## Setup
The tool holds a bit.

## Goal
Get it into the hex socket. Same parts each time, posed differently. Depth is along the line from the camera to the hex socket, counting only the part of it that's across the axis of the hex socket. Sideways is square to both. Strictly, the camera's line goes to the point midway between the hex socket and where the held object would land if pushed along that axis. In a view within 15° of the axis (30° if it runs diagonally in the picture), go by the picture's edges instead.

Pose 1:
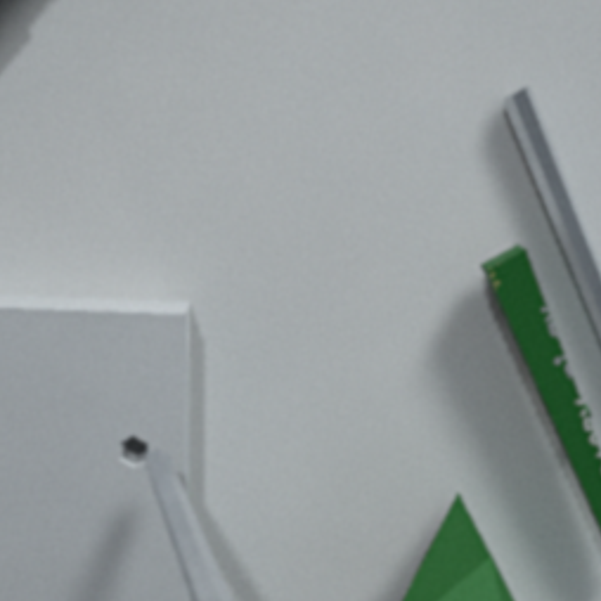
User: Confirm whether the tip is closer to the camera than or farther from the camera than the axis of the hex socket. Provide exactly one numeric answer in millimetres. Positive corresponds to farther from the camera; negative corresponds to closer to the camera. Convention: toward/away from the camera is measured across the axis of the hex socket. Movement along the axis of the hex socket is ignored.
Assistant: -1.8
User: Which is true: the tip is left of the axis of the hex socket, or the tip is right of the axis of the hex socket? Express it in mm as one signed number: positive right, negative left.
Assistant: 4.4

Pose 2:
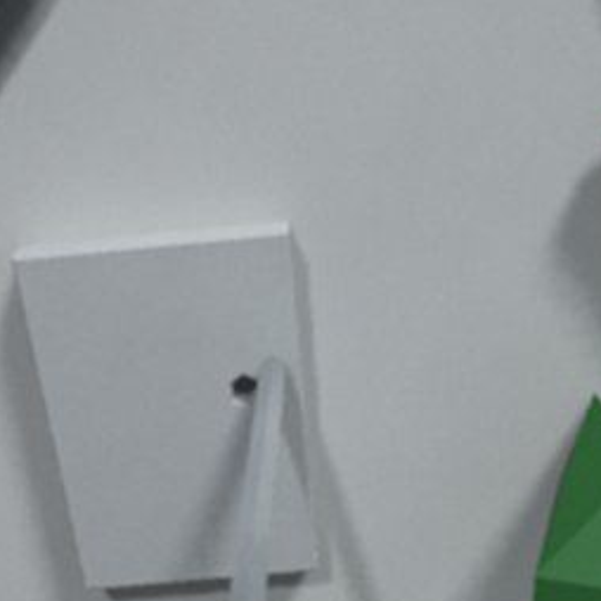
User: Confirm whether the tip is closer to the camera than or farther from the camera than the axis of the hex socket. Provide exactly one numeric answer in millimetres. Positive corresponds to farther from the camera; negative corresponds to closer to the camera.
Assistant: -4.4
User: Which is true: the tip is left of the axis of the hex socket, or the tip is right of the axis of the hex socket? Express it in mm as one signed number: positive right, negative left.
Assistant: 4.5

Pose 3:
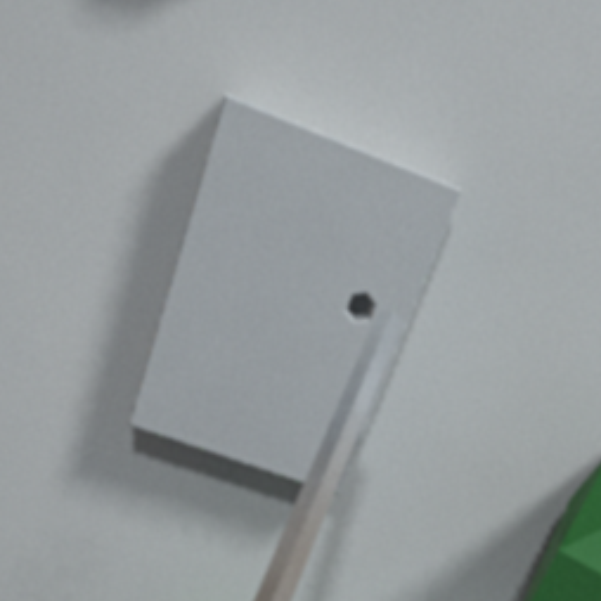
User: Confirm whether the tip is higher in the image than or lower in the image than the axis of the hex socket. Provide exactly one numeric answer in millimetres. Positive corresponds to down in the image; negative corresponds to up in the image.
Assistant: -3.0
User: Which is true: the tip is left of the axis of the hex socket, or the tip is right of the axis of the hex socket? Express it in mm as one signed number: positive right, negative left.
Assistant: 1.4

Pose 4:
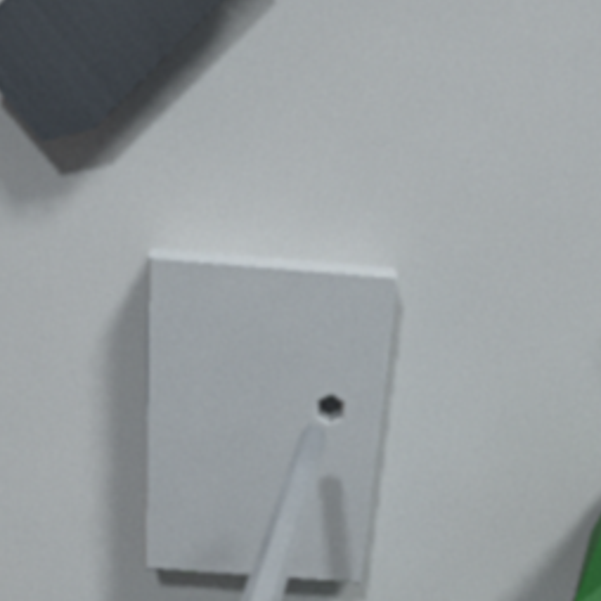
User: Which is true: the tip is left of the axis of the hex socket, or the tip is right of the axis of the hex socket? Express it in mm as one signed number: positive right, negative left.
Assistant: -3.5

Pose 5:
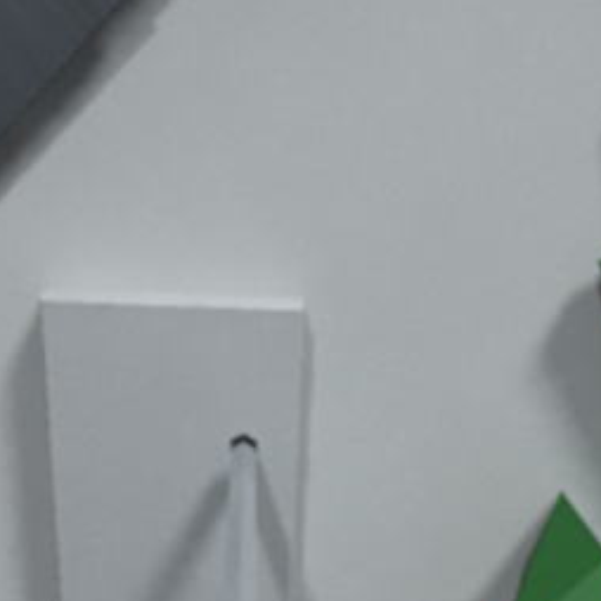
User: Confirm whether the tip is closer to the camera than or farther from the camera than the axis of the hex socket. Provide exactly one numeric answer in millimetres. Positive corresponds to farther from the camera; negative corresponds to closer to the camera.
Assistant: 0.0
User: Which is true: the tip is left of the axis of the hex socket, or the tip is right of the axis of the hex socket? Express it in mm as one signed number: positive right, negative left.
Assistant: 0.0

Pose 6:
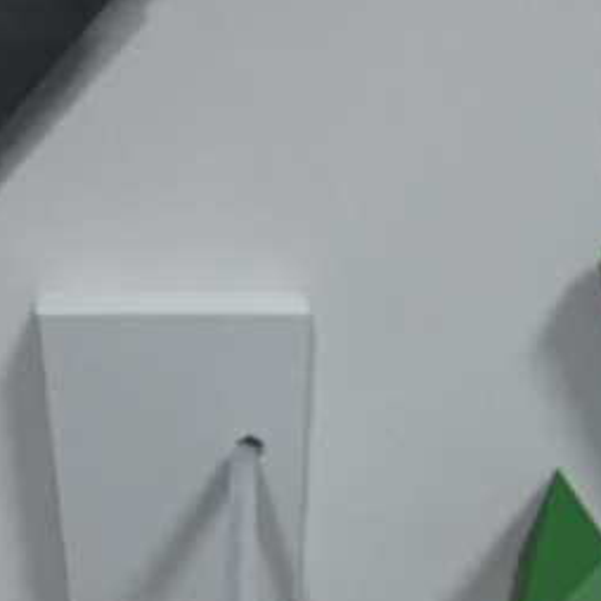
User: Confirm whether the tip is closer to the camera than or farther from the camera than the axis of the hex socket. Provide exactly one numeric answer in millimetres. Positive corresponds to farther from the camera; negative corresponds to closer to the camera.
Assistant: -0.2
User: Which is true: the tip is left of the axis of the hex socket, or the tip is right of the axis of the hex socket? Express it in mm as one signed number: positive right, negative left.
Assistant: -1.2

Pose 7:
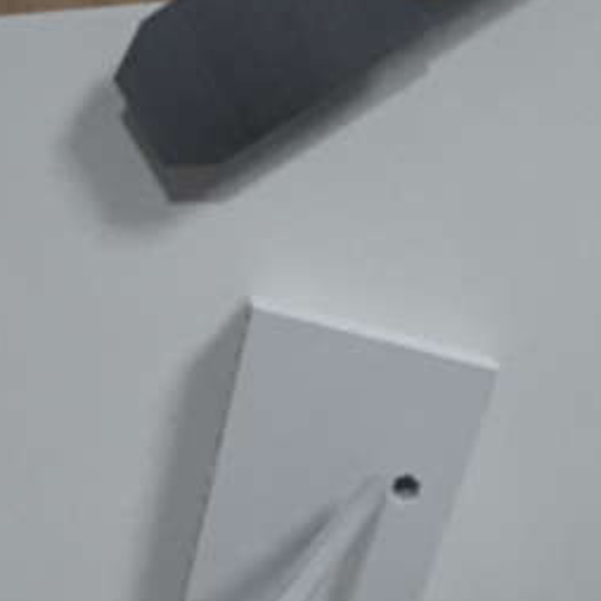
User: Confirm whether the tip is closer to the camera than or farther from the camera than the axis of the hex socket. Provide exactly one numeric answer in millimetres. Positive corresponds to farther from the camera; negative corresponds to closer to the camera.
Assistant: -4.3
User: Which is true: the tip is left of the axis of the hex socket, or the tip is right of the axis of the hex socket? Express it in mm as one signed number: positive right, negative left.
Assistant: -4.6

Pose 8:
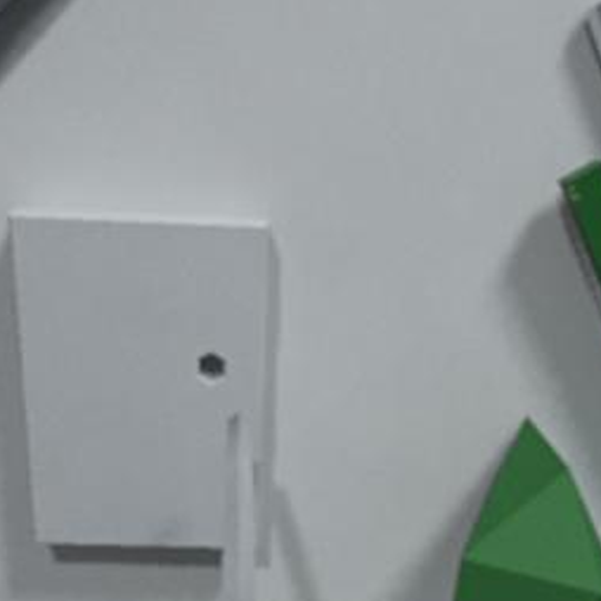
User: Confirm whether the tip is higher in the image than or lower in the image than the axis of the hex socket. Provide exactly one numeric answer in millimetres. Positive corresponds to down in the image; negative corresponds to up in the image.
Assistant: 6.5
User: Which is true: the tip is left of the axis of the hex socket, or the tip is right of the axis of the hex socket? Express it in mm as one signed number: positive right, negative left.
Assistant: 5.1
